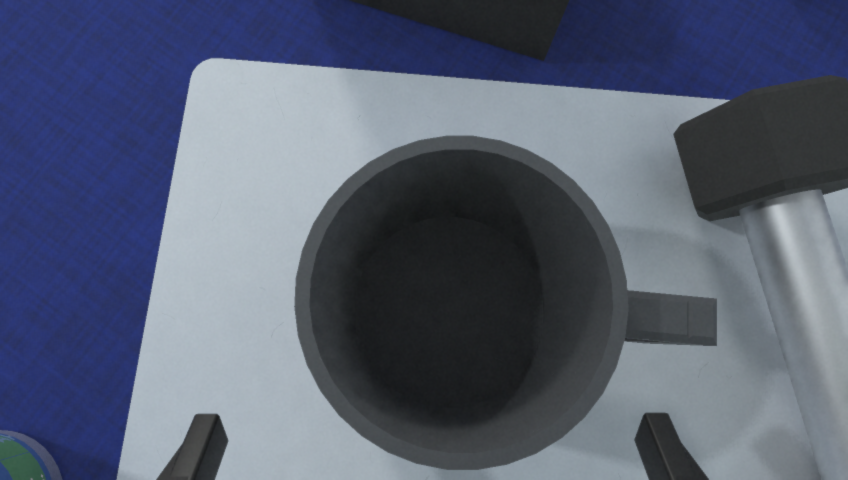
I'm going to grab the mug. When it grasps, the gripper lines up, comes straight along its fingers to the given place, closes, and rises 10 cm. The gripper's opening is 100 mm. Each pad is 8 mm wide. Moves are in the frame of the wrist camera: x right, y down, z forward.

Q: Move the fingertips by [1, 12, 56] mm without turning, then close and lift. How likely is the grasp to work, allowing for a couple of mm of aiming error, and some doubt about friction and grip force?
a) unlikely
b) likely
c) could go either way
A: a

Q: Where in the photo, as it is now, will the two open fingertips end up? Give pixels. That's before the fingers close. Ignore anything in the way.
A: [289, 404] and [575, 403]
